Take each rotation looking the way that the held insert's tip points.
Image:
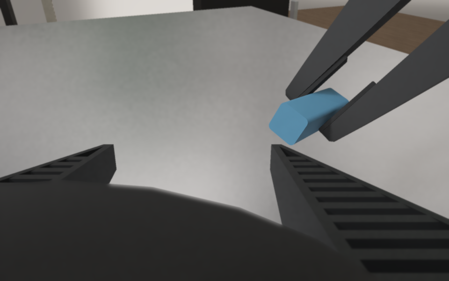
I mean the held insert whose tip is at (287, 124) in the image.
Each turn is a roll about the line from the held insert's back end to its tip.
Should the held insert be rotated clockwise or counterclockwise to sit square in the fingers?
Counterclockwise
